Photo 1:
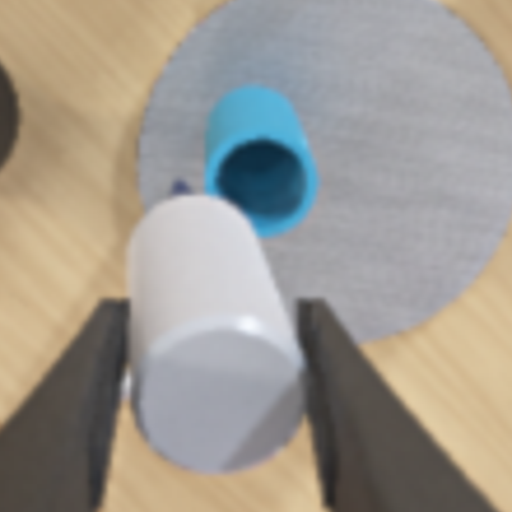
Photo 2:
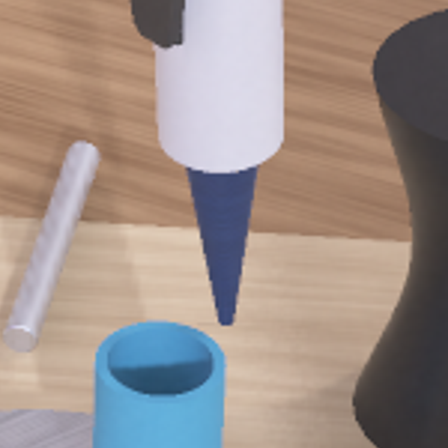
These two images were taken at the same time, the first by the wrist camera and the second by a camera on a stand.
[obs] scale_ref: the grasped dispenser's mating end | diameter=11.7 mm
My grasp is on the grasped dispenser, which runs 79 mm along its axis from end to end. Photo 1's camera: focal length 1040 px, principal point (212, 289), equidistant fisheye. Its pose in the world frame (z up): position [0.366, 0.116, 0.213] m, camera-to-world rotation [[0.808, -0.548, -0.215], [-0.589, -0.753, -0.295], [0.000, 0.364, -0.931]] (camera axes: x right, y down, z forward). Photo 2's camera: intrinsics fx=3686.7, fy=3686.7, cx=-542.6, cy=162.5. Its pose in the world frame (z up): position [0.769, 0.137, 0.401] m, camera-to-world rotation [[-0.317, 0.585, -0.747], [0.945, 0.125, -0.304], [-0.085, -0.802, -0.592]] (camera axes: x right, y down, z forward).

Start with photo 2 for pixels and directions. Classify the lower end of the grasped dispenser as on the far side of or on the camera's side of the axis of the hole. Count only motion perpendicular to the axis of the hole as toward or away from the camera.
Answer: Far side

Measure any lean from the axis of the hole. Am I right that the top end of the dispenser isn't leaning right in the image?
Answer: Yes

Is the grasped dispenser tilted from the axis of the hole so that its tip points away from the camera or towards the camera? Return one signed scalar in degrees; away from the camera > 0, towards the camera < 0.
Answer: 4

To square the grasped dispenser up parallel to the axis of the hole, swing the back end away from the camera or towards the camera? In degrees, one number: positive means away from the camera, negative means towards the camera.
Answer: 4

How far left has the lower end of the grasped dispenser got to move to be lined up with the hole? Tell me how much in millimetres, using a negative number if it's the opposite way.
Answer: 9.4

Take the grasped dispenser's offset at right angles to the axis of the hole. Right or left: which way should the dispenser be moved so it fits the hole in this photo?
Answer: left
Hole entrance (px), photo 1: (261, 183)
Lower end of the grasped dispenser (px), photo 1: (179, 185)
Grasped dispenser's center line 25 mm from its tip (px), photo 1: (188, 231)
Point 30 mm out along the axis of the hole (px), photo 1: (270, 240)
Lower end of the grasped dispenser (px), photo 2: (226, 320)
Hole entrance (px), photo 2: (160, 361)
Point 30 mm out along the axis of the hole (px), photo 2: (166, 201)
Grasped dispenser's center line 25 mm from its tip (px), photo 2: (222, 194)
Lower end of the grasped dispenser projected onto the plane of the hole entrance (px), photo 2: (226, 321)
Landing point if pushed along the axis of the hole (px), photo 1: (179, 185)

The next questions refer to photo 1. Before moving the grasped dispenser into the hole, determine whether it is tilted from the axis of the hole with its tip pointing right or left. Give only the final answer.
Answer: Left
